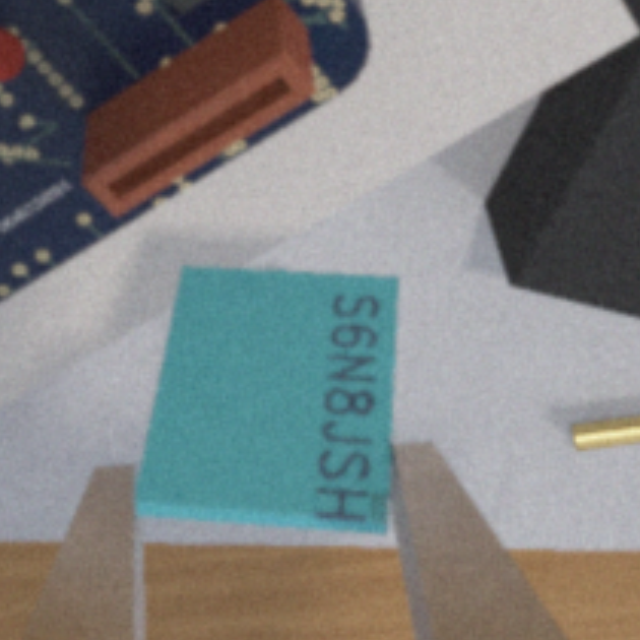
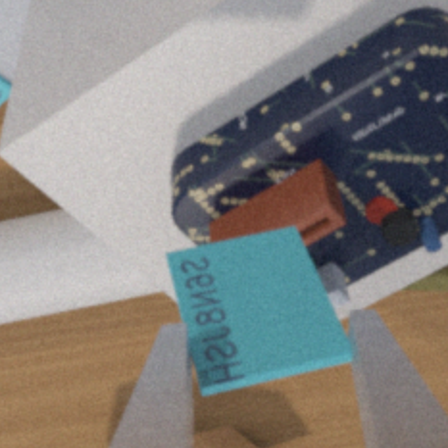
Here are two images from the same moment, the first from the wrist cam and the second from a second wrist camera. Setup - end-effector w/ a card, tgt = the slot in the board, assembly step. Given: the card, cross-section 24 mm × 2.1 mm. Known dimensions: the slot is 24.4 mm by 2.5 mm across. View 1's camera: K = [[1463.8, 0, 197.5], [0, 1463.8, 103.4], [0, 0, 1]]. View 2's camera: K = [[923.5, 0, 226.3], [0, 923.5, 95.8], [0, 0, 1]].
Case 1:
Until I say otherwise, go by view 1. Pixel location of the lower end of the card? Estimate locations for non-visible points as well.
(289, 276)

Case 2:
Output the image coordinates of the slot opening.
(197, 139)

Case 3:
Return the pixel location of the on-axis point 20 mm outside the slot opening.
(201, 251)

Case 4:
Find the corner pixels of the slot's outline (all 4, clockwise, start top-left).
(105, 185), (280, 75), (293, 90), (118, 199)

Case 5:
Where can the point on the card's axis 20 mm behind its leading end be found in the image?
(271, 418)

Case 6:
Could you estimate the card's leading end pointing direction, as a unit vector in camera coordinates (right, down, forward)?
[0.14, -0.62, 0.77]

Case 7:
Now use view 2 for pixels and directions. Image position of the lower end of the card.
(231, 243)

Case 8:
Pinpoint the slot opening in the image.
(278, 248)

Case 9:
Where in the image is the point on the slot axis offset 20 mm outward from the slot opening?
(290, 329)

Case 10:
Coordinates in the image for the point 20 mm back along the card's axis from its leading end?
(259, 319)

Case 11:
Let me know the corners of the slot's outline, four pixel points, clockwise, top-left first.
(225, 273), (326, 216), (333, 223), (232, 279)

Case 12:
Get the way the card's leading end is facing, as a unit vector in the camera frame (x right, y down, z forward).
[-0.22, -0.49, 0.85]

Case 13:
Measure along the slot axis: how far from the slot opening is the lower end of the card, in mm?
9.7 mm

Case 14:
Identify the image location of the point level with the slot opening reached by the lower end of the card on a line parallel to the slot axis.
(227, 206)

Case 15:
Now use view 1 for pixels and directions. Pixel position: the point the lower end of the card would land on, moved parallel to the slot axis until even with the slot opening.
(283, 222)

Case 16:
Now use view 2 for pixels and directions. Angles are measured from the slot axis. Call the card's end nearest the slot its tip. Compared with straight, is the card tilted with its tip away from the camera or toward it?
It's tilted with its tip away from the camera.

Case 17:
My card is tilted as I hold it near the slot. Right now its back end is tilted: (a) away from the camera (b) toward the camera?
b

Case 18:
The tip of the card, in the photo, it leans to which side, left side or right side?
left

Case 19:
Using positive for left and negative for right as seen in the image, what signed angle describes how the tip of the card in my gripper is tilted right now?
10°

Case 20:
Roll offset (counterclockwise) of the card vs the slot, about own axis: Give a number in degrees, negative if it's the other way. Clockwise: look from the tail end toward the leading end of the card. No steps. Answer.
-33

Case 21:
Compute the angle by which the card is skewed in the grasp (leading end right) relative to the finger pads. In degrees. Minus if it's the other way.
-11

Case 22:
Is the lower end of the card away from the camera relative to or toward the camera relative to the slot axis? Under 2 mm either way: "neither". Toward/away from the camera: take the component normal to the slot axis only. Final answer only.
Toward

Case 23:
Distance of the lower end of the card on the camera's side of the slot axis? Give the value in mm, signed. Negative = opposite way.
+12.9

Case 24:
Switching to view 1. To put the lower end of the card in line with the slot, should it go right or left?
Left

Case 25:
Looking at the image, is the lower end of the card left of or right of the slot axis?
Right
